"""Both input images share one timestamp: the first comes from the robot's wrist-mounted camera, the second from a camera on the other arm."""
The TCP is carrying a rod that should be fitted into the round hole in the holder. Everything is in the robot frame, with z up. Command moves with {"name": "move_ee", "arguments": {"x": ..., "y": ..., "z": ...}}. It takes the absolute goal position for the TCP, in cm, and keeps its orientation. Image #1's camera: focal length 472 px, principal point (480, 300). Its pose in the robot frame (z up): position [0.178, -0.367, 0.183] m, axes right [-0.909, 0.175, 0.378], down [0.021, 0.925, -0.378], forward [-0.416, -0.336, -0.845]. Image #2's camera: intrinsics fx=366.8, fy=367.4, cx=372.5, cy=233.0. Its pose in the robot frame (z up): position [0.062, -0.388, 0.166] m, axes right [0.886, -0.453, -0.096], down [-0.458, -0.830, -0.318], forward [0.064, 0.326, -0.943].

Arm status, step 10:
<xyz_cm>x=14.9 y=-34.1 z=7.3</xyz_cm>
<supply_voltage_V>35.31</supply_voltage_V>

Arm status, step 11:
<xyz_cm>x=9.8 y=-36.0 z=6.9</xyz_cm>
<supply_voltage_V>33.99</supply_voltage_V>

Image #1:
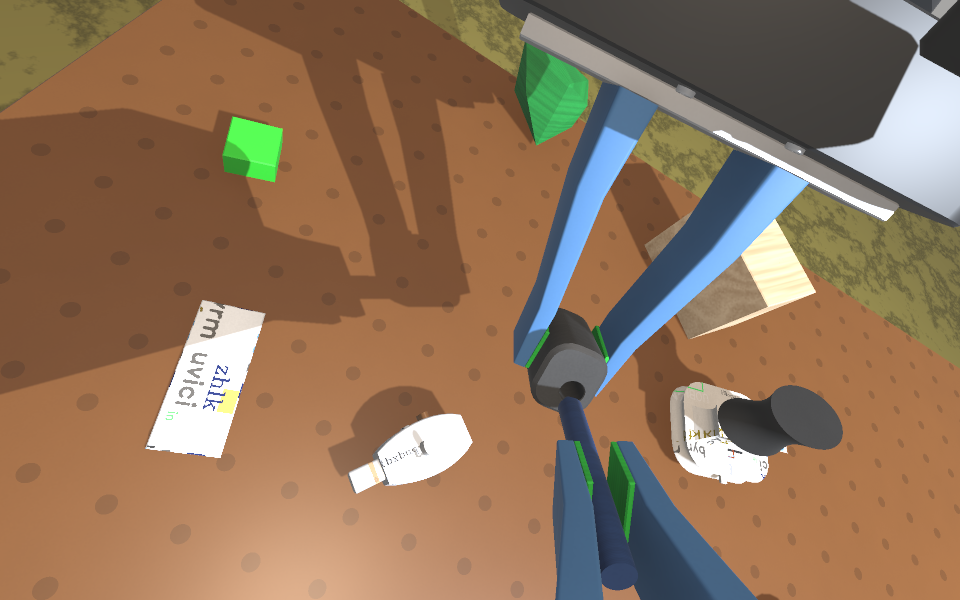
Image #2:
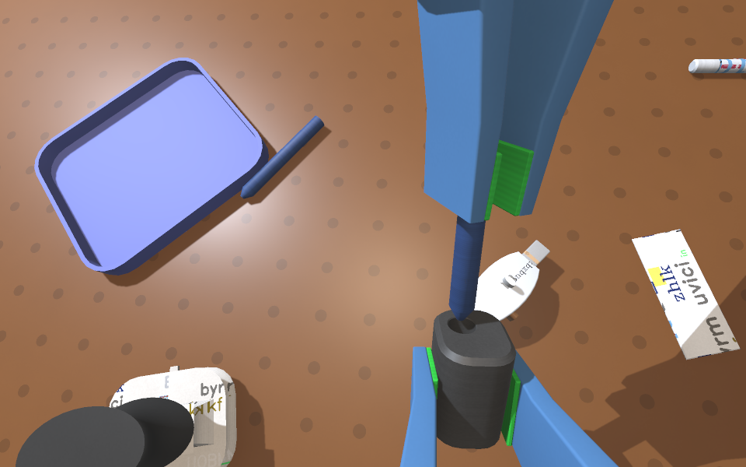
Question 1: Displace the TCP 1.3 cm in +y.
{"name": "move_ee", "arguments": {"x": 9.8, "y": -34.7, "z": 6.9}}
